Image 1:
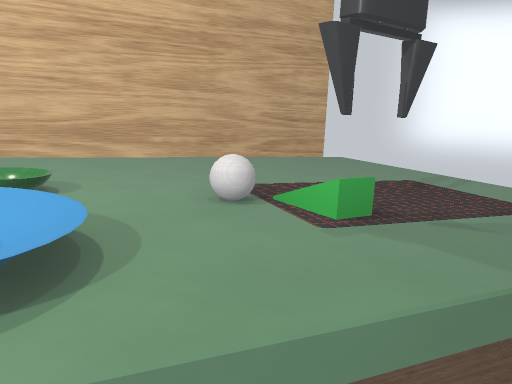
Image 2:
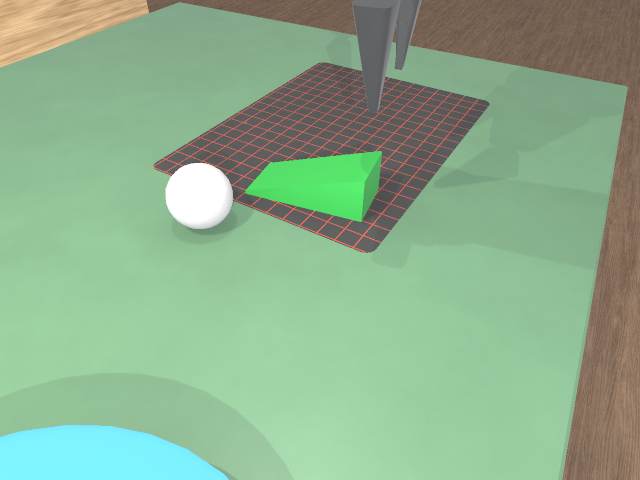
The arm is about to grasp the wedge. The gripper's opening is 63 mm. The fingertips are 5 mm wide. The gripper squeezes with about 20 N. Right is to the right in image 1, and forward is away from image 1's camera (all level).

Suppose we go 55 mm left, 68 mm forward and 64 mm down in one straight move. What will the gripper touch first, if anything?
Nothing
